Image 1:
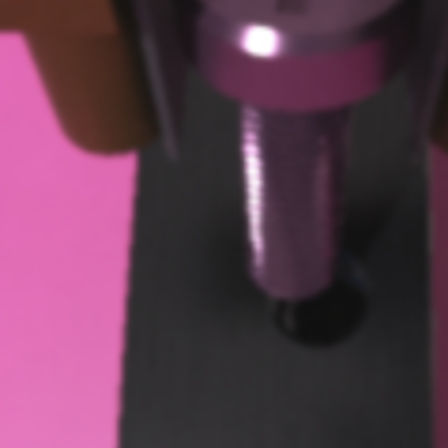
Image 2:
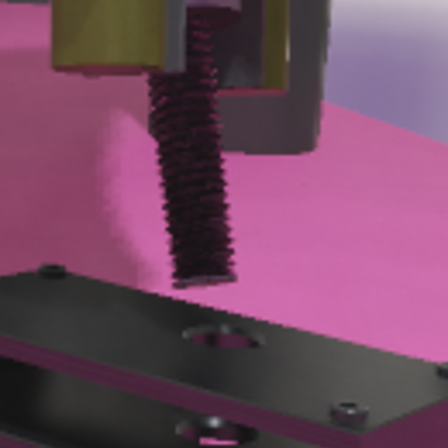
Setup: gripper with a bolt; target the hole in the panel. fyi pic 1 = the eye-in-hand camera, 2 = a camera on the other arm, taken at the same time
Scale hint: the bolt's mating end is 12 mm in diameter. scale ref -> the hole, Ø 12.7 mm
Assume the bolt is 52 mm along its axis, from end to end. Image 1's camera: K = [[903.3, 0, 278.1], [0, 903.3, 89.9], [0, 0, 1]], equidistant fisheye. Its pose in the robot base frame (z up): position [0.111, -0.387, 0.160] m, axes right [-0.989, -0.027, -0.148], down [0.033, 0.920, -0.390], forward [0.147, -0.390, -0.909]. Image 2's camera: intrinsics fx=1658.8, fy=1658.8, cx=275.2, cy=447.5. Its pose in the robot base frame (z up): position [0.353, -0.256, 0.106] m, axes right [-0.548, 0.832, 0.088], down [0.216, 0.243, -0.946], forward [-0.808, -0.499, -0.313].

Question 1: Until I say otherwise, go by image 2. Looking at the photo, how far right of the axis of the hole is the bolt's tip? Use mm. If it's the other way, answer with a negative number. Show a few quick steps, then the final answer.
Tip at [205, 284], hole at [225, 336]
Gap along the axis ≈ 8.9 mm
Pushed straight in, it lands at [201, 335]
Its miss has a component of 24.1 px left
Scale that way ≈ 5.87 px/mm
Offset = 24.1 / 5.87 = 4.1 mm
Answer: -4.1

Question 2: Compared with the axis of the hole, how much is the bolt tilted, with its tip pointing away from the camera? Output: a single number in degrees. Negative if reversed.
-17

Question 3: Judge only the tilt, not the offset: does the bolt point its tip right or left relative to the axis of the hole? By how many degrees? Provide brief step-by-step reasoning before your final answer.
Tip at [205, 284]
30 mm back along its center line: [184, 106]
If it were straight, that would be at [218, 104]
The difference has a component of 35.2 px left
At about 6.05 px/mm, that's 35.2 / 6.05 = 5.8 mm
Its top leans asin(5.8 / 30) = 11° that way, so its tip points right
Answer: 11 deg right
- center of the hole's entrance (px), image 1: [319, 296]
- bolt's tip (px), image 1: [292, 262]
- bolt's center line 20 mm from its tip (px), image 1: [294, 172]
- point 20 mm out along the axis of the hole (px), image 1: [302, 267]
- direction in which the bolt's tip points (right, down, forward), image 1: [0.00, 0.67, 0.75]
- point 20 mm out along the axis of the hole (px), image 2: [234, 221]
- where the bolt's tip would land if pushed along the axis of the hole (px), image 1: [301, 275]

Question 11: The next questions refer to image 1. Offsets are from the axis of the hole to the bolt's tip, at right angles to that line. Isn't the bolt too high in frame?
Yes

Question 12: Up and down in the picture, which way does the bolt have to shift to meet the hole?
Down
